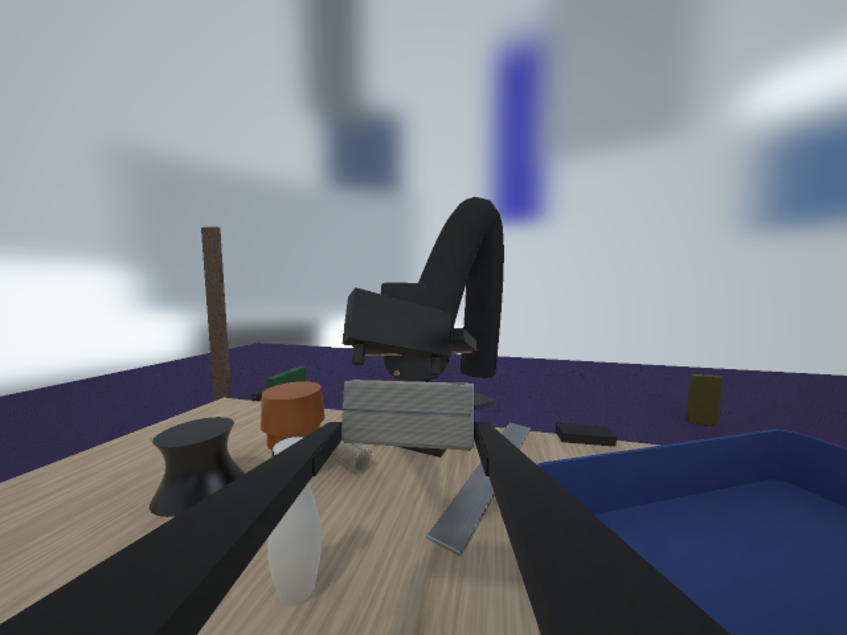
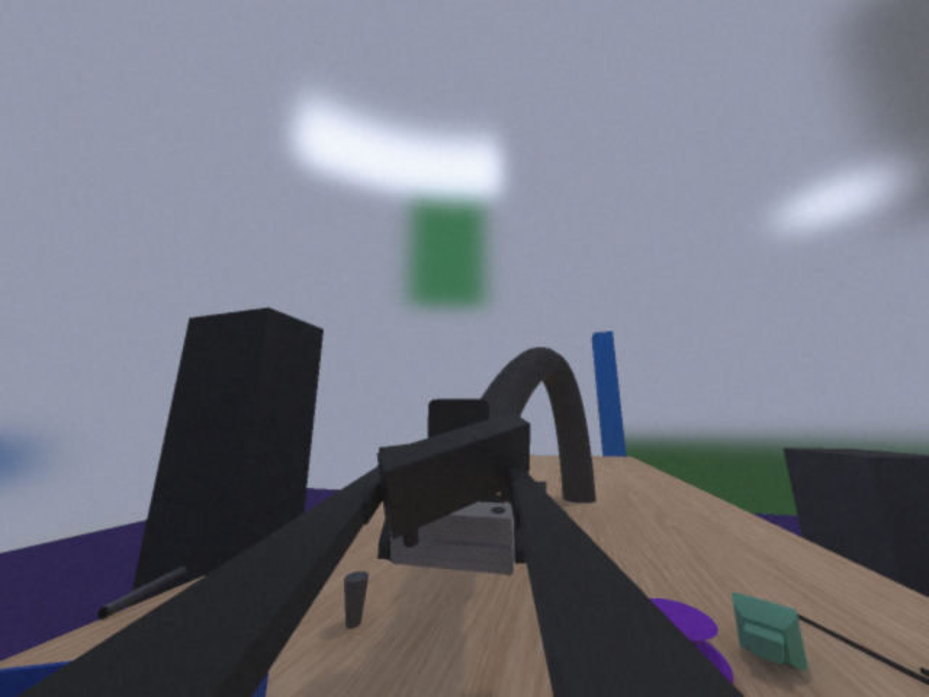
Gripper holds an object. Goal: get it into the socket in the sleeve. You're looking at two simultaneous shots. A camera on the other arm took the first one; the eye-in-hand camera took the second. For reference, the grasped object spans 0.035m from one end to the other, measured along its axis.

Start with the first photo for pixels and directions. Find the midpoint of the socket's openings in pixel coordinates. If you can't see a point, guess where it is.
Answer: (409, 382)
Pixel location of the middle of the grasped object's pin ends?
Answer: (399, 370)
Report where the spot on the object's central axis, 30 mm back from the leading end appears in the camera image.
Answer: (401, 313)
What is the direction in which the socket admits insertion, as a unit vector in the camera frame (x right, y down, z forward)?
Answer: [-0.02, 0.99, -0.14]
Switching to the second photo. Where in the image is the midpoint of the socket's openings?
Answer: (451, 507)
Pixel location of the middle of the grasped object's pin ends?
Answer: (463, 518)
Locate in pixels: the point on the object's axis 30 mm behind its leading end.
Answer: (460, 448)
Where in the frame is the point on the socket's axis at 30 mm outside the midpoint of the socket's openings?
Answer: (449, 438)
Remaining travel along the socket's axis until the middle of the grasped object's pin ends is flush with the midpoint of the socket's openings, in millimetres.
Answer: 4 mm
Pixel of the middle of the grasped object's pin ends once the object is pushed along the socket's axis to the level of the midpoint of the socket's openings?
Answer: (463, 529)
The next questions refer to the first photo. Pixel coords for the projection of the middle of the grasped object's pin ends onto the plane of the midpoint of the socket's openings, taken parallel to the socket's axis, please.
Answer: (398, 379)
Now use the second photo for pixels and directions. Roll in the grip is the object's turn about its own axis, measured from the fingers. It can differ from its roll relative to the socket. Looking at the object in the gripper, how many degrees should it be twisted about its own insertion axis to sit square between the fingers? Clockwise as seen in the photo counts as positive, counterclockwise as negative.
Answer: 31.3°
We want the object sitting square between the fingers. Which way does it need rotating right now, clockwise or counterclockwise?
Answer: It needs rotating clockwise, by 31.3°.
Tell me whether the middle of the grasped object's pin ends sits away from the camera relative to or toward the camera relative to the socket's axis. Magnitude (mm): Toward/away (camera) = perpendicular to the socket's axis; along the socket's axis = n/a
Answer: toward, 17 mm
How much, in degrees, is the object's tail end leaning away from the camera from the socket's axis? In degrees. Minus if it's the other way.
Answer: -15.1
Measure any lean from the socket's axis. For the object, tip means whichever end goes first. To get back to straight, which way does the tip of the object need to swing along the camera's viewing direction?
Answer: Toward the camera
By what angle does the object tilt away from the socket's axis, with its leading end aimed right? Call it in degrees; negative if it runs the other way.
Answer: 0.8
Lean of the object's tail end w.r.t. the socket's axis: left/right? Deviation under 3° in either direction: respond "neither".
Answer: neither
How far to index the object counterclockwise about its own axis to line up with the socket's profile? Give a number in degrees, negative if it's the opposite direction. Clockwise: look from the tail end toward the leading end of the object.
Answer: -39.4
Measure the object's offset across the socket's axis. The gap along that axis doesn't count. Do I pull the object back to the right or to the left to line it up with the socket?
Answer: left
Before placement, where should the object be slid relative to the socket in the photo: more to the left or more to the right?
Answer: It should be slid more to the left.
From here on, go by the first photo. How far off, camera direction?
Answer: 17 mm too far from the camera.
